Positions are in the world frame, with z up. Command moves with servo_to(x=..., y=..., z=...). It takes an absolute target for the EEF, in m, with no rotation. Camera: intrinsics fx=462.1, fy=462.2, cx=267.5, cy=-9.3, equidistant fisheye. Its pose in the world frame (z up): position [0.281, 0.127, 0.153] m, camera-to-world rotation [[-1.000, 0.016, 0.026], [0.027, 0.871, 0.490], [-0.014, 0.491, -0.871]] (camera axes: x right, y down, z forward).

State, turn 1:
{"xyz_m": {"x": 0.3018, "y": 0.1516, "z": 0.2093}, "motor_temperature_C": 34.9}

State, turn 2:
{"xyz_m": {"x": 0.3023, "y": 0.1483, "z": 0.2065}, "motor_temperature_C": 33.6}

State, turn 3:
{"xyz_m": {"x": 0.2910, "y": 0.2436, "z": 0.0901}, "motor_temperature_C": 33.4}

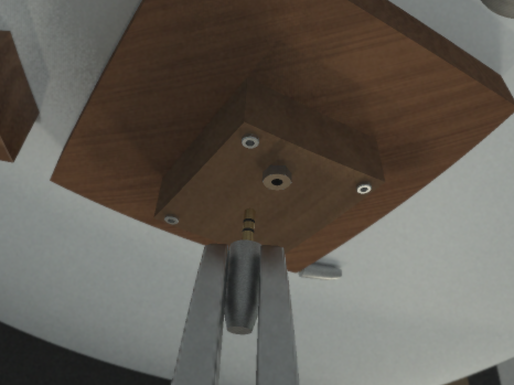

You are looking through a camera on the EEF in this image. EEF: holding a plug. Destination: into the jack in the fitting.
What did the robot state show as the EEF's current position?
{"x": 0.2910, "y": 0.2436, "z": 0.0901}
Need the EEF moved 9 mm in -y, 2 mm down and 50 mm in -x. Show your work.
Now at {"x": 0.2910, "y": 0.2436, "z": 0.0901}
Move by {"x": -0.0500, "y": -0.0090, "z": -0.0020}
x: 0.2910 - 0.0500 = 0.2410
y: 0.2436 - 0.0090 = 0.2346
z: 0.0901 - 0.0020 = 0.0881
Final answer: servo_to(x=0.2410, y=0.2346, z=0.0881)
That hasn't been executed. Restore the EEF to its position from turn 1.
servo_to(x=0.3018, y=0.1516, z=0.2093)
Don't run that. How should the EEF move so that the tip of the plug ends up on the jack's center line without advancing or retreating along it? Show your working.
Now at {"x": 0.2910, "y": 0.2436, "z": 0.0901}
Move by {"x": -0.0082, "y": 0.0004, "z": 0.0000}
x: 0.2910 - 0.0082 = 0.2828
y: 0.2436 + 0.0004 = 0.2440
z: 0.0901 + 0.0000 = 0.0901
Final answer: servo_to(x=0.2828, y=0.2440, z=0.0901)
